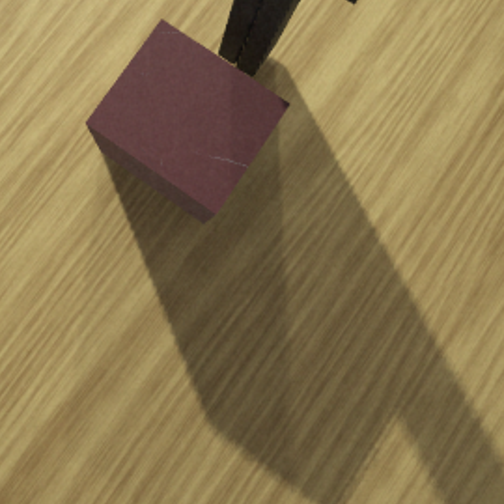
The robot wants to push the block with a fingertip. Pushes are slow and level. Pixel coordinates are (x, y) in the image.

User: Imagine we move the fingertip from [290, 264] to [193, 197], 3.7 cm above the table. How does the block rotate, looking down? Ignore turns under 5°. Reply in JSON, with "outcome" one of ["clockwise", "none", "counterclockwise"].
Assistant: {"outcome": "clockwise"}
